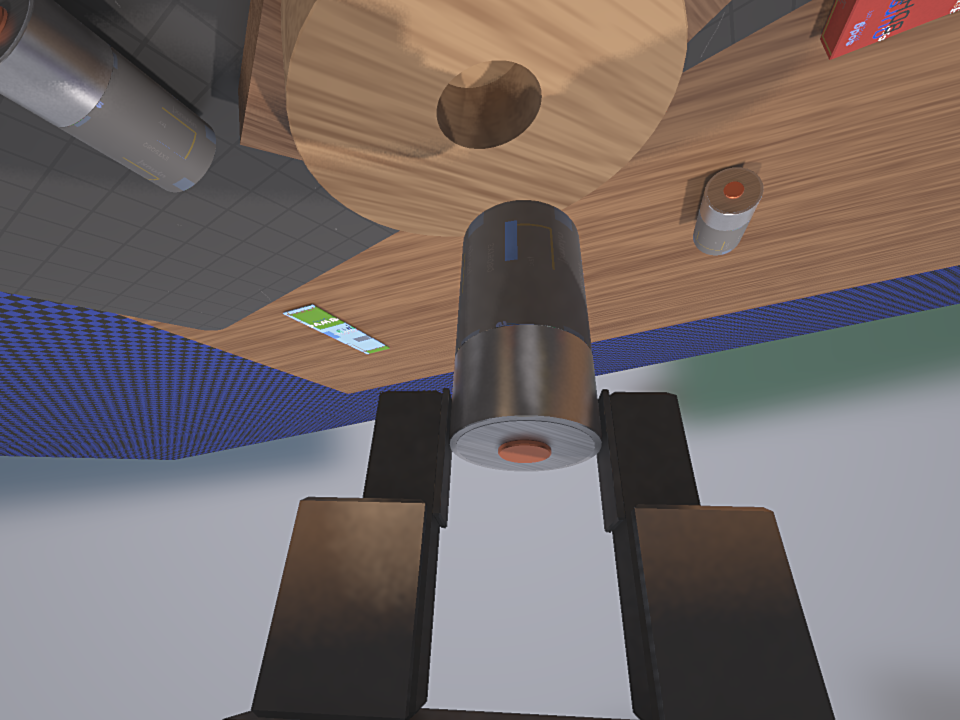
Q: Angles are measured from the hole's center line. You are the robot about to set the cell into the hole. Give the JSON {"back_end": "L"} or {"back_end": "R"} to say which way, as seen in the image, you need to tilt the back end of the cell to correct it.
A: {"back_end": "R"}

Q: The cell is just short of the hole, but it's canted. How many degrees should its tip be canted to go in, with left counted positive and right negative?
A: +7.6°

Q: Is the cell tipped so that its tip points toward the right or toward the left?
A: Its tip points toward the right.

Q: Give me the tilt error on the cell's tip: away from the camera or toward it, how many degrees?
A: Away from the camera, 18.2°

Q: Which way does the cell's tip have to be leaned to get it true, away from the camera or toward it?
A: Toward

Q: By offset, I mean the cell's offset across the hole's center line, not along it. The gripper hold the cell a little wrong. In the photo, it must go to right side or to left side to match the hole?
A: Left side

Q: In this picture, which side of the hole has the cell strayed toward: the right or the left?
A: It has strayed toward the right.

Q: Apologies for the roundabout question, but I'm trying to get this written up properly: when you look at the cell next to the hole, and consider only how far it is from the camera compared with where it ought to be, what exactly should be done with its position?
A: Move it farther from the camera

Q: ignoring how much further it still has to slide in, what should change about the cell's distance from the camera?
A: make it farther
